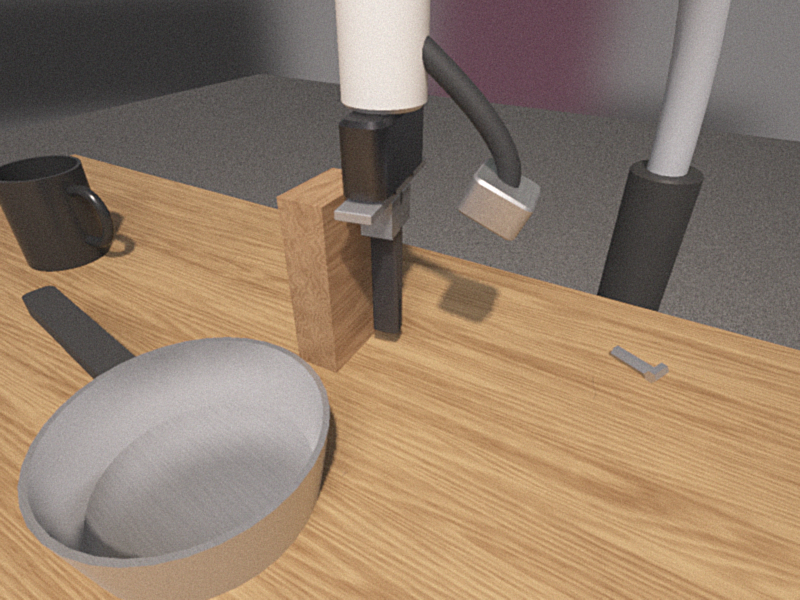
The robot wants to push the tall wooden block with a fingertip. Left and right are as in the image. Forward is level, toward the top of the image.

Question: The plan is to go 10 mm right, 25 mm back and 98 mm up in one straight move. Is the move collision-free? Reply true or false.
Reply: true
